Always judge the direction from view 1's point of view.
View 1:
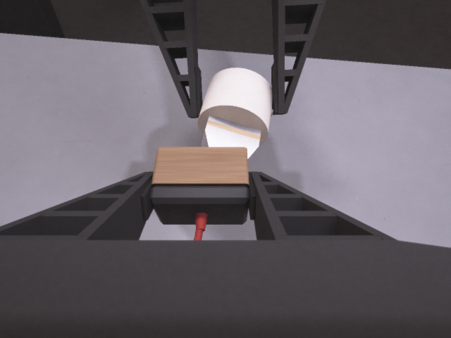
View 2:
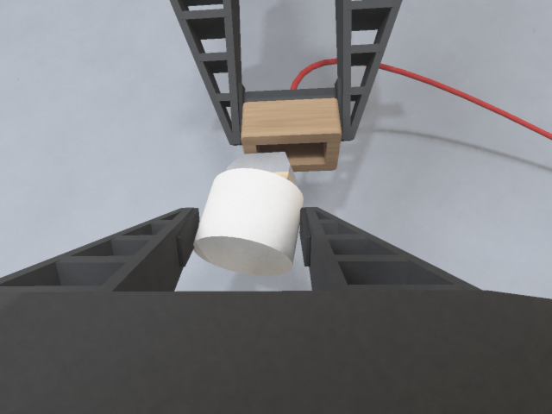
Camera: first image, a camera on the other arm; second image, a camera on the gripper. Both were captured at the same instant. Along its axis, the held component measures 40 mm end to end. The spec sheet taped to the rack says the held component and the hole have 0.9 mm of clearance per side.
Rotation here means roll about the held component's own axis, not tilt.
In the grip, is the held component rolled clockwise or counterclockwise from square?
clockwise

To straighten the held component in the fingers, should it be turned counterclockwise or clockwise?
counterclockwise
